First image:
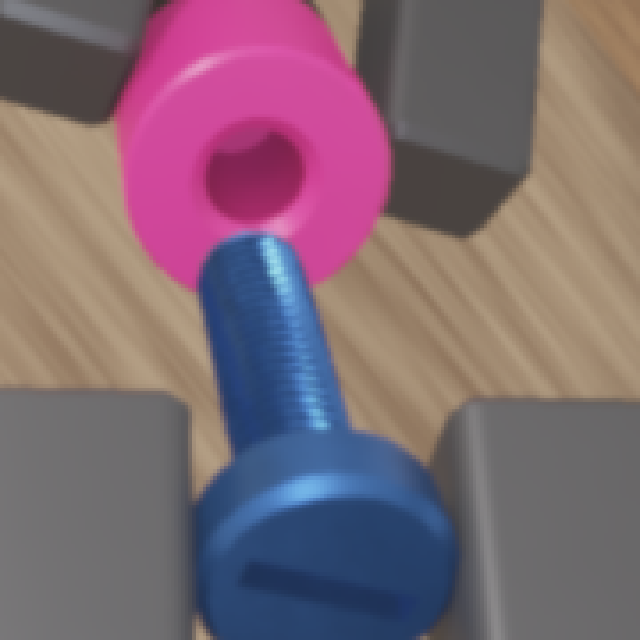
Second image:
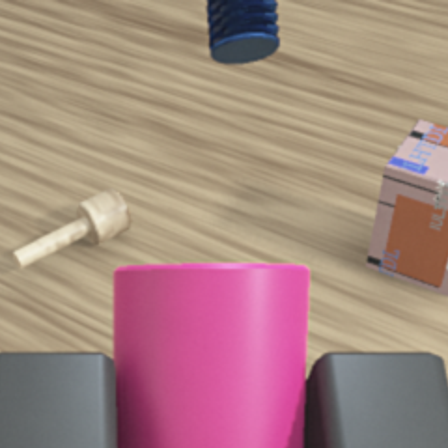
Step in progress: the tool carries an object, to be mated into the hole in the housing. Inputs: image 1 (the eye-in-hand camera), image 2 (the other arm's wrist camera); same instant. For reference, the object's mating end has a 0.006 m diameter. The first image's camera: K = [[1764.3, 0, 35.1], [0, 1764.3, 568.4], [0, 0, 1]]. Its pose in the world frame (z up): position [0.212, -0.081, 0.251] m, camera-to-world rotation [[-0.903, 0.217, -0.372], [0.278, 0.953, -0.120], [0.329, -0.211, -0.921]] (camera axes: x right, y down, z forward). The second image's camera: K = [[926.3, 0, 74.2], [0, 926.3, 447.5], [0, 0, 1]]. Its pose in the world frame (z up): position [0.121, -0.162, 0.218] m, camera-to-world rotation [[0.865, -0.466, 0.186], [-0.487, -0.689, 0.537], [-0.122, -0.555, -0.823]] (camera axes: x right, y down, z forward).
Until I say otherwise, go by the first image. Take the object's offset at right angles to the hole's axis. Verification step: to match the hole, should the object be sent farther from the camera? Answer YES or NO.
YES
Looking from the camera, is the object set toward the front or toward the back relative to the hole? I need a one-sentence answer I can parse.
It is set toward the front.
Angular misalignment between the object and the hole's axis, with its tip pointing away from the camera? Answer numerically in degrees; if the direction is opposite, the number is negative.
-8
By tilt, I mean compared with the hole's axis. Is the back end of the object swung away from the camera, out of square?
Yes
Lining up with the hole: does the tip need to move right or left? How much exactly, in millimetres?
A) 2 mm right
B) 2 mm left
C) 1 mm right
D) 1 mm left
A
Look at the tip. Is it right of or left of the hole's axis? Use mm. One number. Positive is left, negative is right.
2
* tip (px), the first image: (249, 275)
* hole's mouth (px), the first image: (256, 182)
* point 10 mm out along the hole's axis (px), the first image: (275, 239)
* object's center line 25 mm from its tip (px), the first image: (322, 568)
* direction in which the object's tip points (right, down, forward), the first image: [-0.03, -0.63, 0.77]
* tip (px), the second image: (244, 52)
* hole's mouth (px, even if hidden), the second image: (210, 266)
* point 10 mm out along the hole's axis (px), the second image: (213, 146)
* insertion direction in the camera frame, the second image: [0.00, 0.99, 0.16]
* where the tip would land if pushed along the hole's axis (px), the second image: (238, 266)
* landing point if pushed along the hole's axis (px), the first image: (220, 170)
